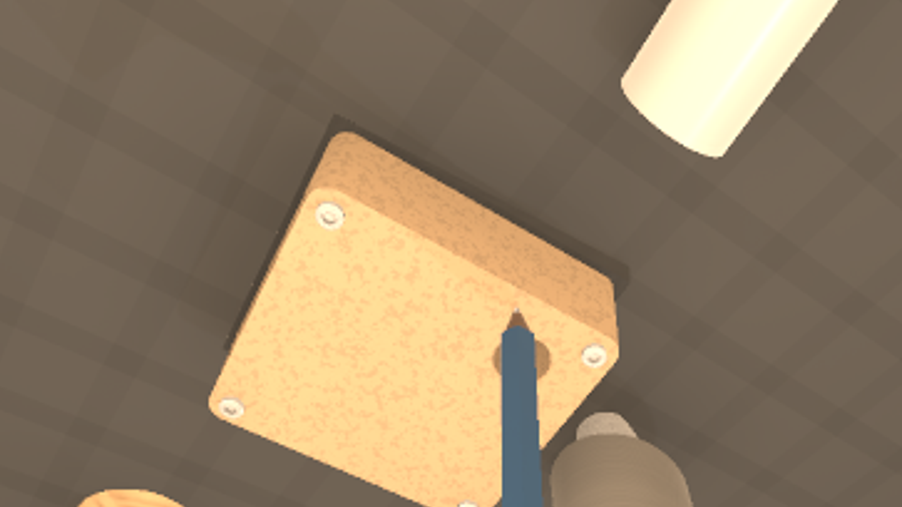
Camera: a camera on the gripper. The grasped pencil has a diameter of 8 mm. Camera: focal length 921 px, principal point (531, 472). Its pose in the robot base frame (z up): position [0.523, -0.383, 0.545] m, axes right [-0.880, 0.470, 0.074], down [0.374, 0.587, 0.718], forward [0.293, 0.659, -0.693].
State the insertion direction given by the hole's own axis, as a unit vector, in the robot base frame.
[-0.05, 0.09, -0.99]
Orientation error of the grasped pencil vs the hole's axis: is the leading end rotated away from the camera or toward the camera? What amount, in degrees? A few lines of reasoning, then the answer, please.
Leading end at (516, 308)
50 mm back along its center line: (520, 460)
If it were straight, that would be at (510, 460)
The difference has a component of 0.1 px away from the camera
At about 4.08 px/mm, that's 0.1 / 4.08 = 0.0 mm
Its back end leans asin(0.0 / 50) = 0° that way
Answer: 0°
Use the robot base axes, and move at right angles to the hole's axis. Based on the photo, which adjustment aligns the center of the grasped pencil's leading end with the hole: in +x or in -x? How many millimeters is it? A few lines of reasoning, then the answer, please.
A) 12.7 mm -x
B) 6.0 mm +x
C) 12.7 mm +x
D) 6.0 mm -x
Move right ≈ 1.6 mm, along [-0.86, 0.50, 0.09]
Move away from the camera ≈ 14.5 mm, along [0.51, 0.86, 0.05]
x: 1.6 × -0.86 + 14.5 × 0.51 = 6.0 mm
Answer: B
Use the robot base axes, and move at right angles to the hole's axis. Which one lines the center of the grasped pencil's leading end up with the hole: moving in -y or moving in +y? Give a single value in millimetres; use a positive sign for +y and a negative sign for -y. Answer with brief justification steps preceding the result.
Move right ≈ 1.6 mm, along [-0.86, 0.50, 0.09]
Move away from the camera ≈ 14.5 mm, along [0.51, 0.86, 0.05]
y: 1.6 × 0.5 + 14.5 × 0.86 = 13.3 mm
Answer: 13.3
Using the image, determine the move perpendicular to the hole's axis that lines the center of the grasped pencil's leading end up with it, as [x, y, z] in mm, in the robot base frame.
[6.0, 13.3, 0.9]
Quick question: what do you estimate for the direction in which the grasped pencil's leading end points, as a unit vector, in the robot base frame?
[-0.02, 0.07, -1.00]
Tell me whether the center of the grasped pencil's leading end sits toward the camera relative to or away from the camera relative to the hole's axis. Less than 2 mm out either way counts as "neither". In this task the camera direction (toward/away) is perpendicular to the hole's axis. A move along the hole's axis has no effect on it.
Toward
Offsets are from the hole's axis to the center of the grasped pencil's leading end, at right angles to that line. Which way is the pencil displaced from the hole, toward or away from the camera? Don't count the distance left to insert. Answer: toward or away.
toward
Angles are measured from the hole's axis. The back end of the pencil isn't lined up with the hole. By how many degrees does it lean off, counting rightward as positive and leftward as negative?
+2°
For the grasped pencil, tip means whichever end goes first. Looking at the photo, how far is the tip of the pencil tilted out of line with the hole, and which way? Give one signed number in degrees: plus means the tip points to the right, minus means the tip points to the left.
-2°
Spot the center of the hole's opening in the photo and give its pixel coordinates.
(522, 361)
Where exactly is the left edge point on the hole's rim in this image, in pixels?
(493, 360)
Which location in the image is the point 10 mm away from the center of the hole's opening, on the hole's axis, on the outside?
(521, 388)
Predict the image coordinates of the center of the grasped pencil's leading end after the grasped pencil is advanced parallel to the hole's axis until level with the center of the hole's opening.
(516, 307)
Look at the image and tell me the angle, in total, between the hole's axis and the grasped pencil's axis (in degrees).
2°
